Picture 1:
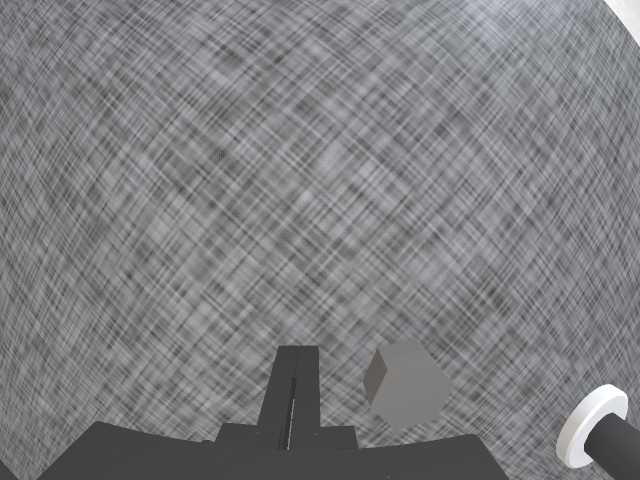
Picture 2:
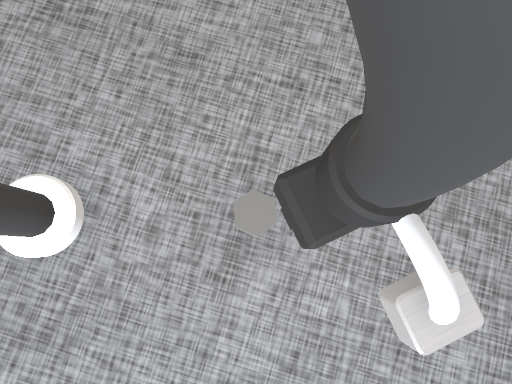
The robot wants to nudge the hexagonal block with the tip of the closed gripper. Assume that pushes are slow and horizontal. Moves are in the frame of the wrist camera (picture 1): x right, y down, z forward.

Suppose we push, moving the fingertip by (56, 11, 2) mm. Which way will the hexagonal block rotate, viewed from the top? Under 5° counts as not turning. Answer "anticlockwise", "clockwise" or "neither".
clockwise
